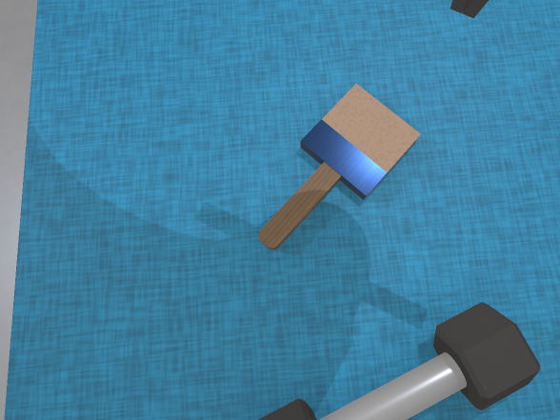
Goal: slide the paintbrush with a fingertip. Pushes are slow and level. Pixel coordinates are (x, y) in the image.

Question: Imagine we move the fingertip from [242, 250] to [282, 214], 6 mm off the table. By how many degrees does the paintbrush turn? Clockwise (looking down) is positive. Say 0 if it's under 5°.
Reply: 0
